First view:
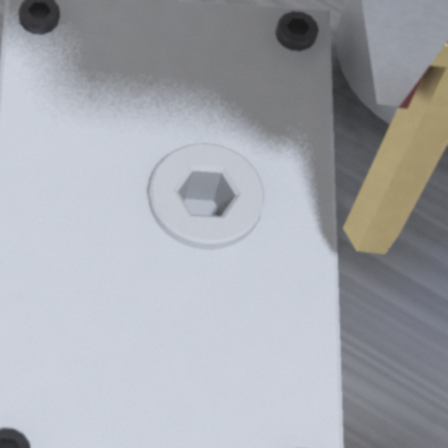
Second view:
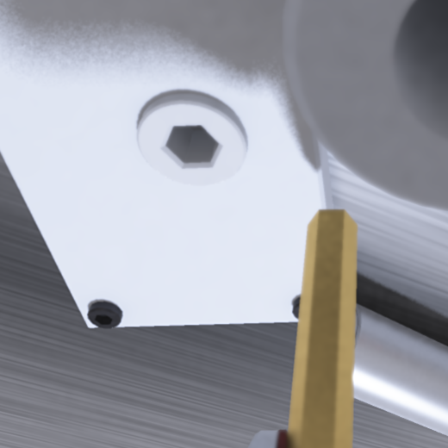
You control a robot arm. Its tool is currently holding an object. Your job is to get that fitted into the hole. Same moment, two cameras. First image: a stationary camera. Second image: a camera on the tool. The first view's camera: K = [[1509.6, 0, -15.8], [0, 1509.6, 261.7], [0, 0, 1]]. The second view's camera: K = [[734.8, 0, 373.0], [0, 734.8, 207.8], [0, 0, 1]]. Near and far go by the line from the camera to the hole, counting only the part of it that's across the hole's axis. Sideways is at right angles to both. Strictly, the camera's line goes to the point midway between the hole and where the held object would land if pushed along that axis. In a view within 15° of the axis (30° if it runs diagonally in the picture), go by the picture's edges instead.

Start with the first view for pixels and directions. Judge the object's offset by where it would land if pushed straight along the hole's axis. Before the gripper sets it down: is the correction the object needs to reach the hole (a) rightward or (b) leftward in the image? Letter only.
b
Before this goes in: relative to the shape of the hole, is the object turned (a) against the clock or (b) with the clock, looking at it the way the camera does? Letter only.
b
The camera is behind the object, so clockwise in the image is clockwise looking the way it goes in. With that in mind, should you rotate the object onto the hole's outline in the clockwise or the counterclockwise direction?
Rotate it in the counterclockwise direction.
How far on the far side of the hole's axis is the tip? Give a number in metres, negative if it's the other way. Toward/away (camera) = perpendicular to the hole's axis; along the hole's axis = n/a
-0.0021
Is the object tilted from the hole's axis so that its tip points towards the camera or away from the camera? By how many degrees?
0°
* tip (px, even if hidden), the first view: [370, 232]
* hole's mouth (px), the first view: [207, 191]
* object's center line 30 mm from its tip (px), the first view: [428, 116]
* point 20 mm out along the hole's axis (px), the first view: [227, 118]
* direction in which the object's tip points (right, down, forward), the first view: [0.00, 0.45, 0.90]
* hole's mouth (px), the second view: [191, 147]
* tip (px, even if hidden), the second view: [332, 222]
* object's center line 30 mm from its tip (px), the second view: [322, 391]
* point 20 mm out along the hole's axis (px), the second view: [164, 239]
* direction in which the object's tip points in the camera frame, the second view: [0.00, -0.68, 0.73]
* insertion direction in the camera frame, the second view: [0.00, -0.68, 0.73]
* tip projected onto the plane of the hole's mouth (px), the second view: [334, 188]
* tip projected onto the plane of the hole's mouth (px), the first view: [357, 259]
